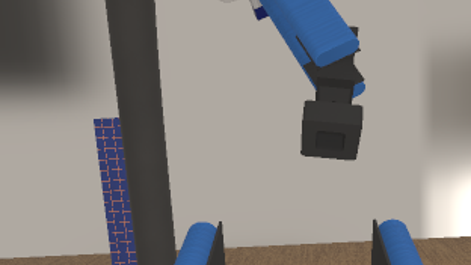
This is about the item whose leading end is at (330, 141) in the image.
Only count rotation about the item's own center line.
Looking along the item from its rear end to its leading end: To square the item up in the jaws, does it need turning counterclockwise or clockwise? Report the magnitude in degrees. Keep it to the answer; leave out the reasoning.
clockwise, 13 deg
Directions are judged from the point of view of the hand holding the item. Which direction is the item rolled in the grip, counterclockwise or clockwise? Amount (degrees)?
counterclockwise, 13 deg
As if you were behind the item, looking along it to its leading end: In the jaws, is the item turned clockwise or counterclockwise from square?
counterclockwise
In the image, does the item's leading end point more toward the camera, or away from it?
toward
